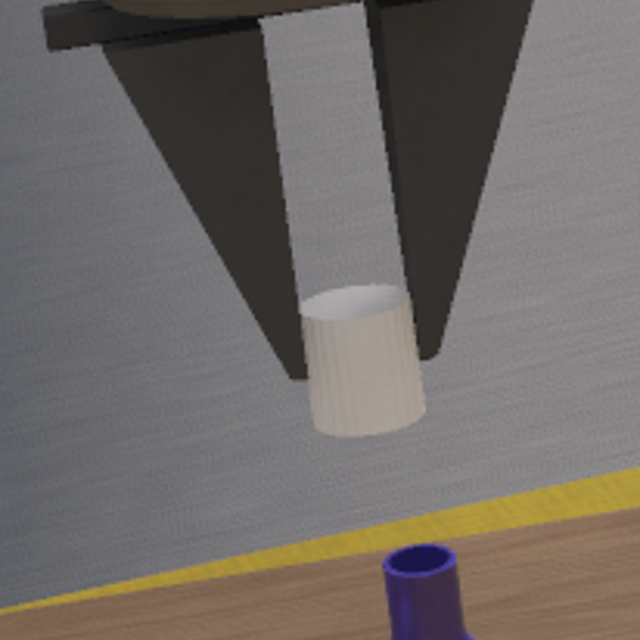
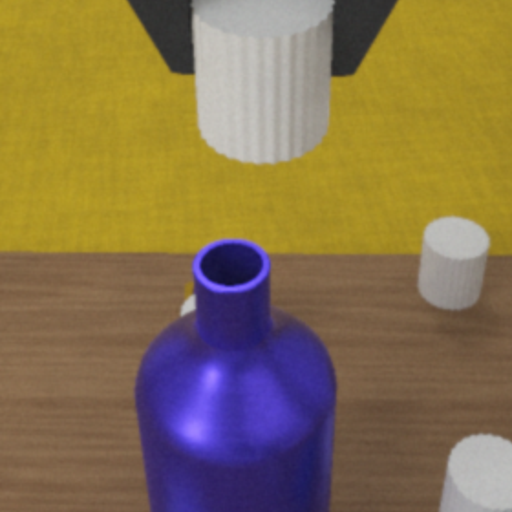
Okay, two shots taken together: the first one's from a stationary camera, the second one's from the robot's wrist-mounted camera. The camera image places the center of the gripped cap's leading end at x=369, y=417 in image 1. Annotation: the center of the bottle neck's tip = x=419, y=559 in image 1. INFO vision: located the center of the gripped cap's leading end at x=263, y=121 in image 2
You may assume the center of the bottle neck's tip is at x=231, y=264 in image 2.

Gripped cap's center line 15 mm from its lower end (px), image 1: x=358, y=334
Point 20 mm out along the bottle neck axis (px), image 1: x=406, y=455
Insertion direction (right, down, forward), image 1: [0.14, 0.92, 0.37]
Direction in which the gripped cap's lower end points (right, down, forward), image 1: [0.15, 0.94, 0.30]
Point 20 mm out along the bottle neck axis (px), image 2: x=227, y=168
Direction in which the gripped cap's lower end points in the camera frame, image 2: [0.00, 0.79, 0.62]
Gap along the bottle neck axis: 28.5 mm
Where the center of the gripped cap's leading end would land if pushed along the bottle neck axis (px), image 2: x=264, y=262
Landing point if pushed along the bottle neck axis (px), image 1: x=388, y=565
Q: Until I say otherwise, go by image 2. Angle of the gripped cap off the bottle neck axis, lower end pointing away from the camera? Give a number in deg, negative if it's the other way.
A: 4
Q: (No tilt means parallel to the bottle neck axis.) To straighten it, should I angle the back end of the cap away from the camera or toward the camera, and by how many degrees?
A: Away from the camera, 4 degrees
